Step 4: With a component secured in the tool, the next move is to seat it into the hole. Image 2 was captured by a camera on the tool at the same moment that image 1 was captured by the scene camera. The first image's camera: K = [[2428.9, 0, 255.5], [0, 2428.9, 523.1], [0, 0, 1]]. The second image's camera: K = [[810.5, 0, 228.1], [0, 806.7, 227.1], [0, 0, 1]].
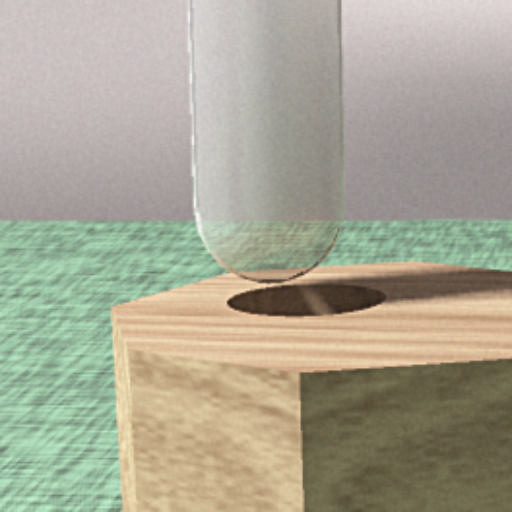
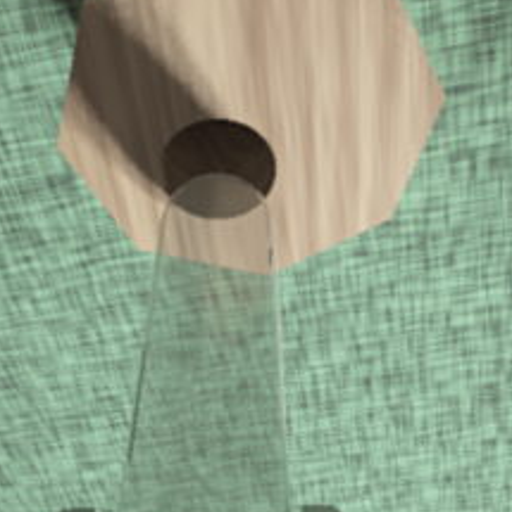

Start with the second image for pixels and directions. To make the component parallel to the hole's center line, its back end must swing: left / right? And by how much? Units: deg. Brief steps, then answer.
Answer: Tip at (218, 201)
50 mm back along its center line: (210, 367)
If it were straight, that would be at (223, 366)
The difference has a component of 12.3 px left
At about 6.17 px/mm, that's 12.3 / 6.17 = 2.0 mm
Its back end leans asin(2.0 / 50) = 2° that way, so its tip points right
Answer: 2 degrees right
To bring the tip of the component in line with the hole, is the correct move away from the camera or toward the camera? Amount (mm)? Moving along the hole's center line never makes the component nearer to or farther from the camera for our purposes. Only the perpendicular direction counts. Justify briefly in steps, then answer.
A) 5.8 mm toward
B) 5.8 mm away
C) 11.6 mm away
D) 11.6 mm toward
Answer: The second image: tip at (218, 201), hole at (217, 171)
The first image: tip at (271, 281), hole at (306, 299)
Let g be the gap along the axis, d the offset away from the second image's camera, and s the offset to the right in the second image
s ≈ -0.1 mm
In the second image it looks 6.4 mm out along the axis: 0.51 g + 0.86 d = 6.4
In the first image it looks 3.1 mm out along the axis: 0.98 g + 0.07 d - 0.19 s = 3.1
Solving: g = 2.7 mm, d = 5.8 mm
Answer: A
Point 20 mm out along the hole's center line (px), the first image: (302, 171)
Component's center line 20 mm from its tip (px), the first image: (268, 152)
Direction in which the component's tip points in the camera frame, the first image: [0.02, 0.97, 0.25]
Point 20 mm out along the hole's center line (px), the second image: (219, 224)
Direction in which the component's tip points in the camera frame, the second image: [0.01, -0.57, 0.82]
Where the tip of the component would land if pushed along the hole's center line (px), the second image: (218, 194)
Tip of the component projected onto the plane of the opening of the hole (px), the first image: (271, 298)
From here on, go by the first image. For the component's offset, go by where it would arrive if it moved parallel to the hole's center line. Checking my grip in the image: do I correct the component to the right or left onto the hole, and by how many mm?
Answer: Right, 5.4 mm
